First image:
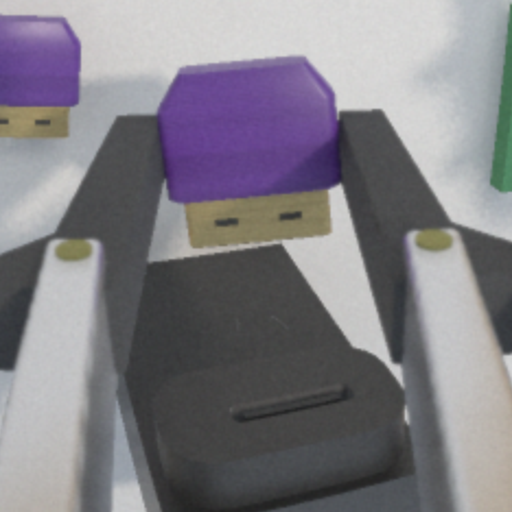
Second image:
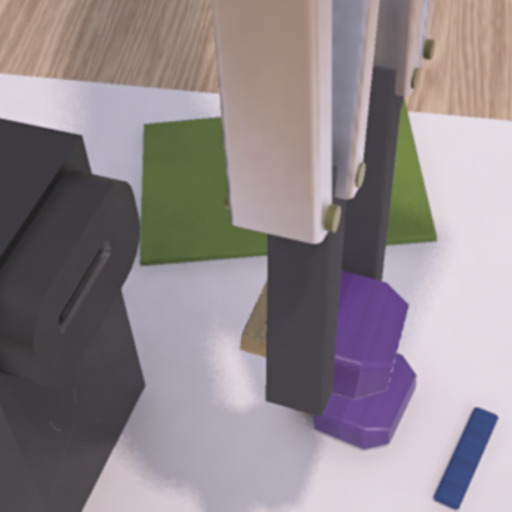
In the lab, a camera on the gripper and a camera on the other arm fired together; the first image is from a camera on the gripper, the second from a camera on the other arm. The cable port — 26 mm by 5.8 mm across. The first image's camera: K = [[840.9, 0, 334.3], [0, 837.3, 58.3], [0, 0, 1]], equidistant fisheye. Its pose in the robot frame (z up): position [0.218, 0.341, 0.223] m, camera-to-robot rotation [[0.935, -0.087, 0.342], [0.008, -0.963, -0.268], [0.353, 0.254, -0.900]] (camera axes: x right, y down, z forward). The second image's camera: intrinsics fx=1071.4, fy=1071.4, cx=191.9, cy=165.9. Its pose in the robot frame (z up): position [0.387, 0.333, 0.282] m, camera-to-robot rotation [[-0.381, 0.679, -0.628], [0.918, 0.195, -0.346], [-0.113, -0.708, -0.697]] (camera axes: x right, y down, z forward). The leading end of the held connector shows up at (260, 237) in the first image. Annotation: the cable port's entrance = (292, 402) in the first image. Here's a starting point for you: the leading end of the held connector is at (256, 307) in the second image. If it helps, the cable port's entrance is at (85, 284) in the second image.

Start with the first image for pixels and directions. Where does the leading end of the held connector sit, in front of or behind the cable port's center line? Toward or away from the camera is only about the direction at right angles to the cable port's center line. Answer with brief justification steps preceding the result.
The first image: leading end at (260, 237), cable port at (292, 402)
The second image: leading end at (256, 307), cable port at (85, 284)
Let g be the gap along the axis, d the offset away from the first image's camera, and s the offset to the right in the first image
s ≈ -5.2 mm
In the first image it looks 30.1 mm out along the axis: 0.78 g + 0.63 d + 0.01 s = 30.1
In the second image it looks -4.8 mm across the axis (down is positive): 0.77 d + 0.64 s = -4.8
Solving: g = 40.2 mm, d = -1.9 mm
Final answer: In front

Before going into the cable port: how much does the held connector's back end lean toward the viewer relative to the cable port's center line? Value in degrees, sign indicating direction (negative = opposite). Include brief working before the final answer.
If it were straight, the held connector would be seen about 62° from end-on
It's seen about 67° from end-on
Its back end leans 67 - 62 = 5° away from the viewer, so its leading end points toward the viewer
Final answer: -5

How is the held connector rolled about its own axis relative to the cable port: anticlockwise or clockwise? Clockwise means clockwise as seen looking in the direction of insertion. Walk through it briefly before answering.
Across its leading end, its midline runs from (190, 243) to (331, 229)
Matched to the cable port, that would run from (191, 250) to (327, 223)
So it's rolled about 15° clockwise
Final answer: Clockwise
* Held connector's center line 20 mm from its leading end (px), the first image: (249, 131)
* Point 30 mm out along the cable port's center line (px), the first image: (290, 280)
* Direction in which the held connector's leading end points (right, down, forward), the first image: [0.08, 0.98, 0.19]
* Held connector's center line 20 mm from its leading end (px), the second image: (344, 331)
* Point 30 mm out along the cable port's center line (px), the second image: (204, 316)
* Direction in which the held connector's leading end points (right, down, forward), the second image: [-0.94, -0.23, 0.24]
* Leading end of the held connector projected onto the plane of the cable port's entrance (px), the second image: (95, 266)
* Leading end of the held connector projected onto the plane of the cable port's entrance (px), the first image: (267, 409)
